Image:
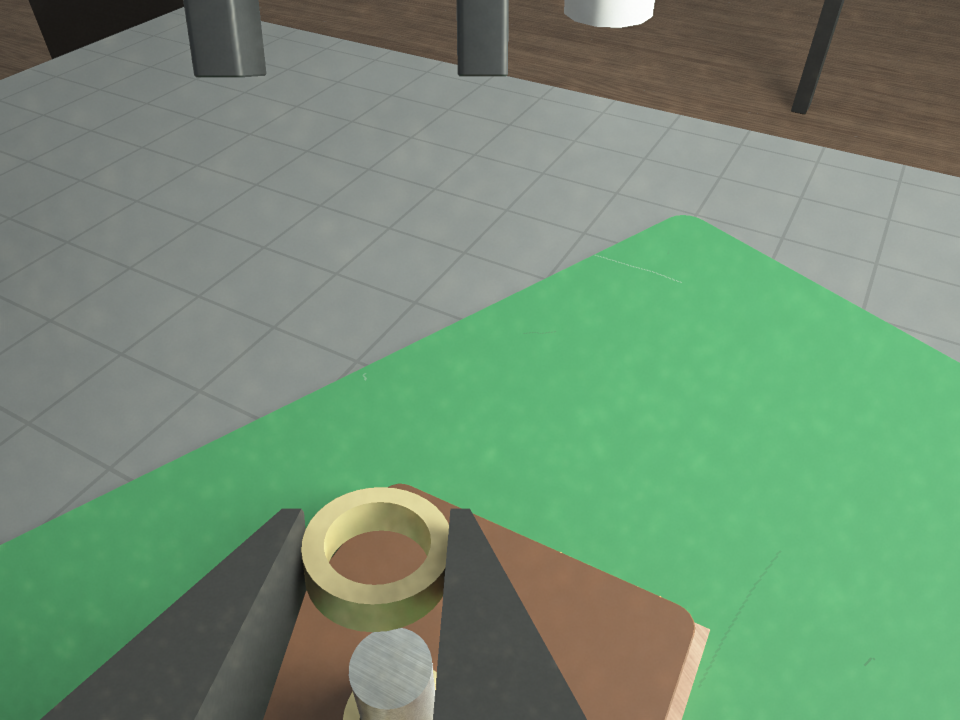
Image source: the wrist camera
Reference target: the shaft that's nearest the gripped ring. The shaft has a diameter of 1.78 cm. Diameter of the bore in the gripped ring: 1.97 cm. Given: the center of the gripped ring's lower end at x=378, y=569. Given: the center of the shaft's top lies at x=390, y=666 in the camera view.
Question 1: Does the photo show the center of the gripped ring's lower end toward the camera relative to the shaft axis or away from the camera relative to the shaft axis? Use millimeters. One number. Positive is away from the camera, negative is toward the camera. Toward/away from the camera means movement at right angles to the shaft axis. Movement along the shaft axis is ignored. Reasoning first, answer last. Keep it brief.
Leading end at x=378, y=569, shaft at x=390, y=666
Gap along the axis ≈ 28.6 mm
Pushed straight on, it lands at x=391, y=638
Its miss has a component of 26.9 px away from the camera
Scale that way ≈ 4.42 px/mm
Offset = 26.9 / 4.42 = 6.1 mm
Answer: +6.1
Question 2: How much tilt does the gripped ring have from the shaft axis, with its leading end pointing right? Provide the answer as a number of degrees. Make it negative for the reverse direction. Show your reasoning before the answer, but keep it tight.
Leading end at x=378, y=569
10 mm back along its center line: x=377, y=534
If it were straight, that would be at x=373, y=540
The difference has a component of 5.5 px right
At about 5.55 px/mm, that's 5.5 / 5.55 = 1.0 mm
Its tail end leans asin(1.0 / 10) = 6° that way, so its leading end points left
Answer: -6
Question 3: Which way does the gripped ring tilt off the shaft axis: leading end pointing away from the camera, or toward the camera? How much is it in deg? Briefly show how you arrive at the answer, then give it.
Leading end at x=378, y=569
10 mm back along its center line: x=377, y=534
If it were straight, that would be at x=373, y=540
The difference has a component of 5.4 px away from the camera
At about 4.62 px/mm, that's 5.4 / 4.62 = 1.2 mm
Its tail end leans asin(1.2 / 10) = 7° that way, so its leading end points toward the camera
Answer: 7° toward
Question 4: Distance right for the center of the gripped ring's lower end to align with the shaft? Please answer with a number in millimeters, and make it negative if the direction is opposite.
-1.2
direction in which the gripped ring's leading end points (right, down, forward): [-0.07, 0.81, 0.59]
